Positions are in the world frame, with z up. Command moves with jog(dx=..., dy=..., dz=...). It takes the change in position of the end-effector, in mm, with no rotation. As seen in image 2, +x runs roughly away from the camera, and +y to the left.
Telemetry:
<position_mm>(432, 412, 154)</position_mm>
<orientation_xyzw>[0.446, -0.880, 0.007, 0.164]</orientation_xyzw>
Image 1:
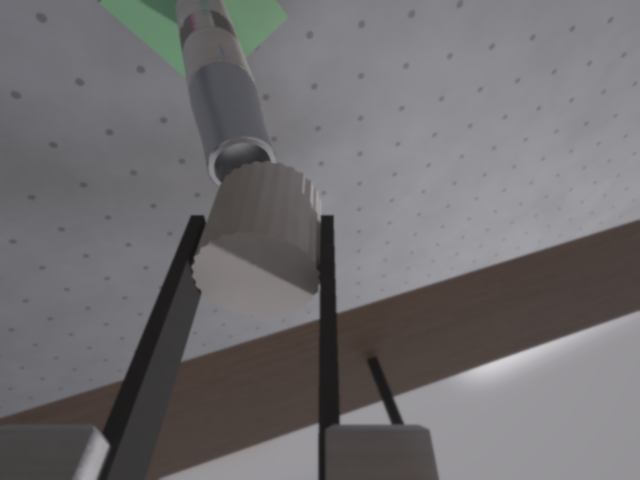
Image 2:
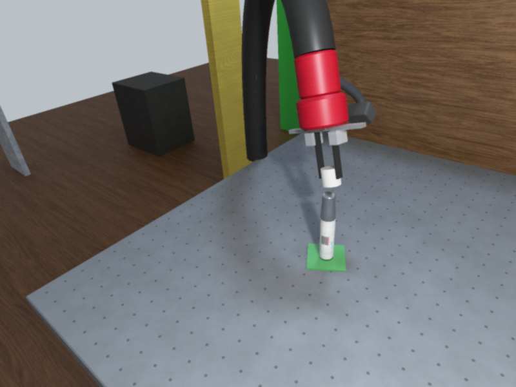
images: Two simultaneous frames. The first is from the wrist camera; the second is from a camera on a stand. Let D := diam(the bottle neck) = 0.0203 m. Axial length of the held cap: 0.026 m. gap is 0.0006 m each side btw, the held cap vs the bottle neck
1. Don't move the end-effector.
jog(dx=0, dy=0, dz=0)
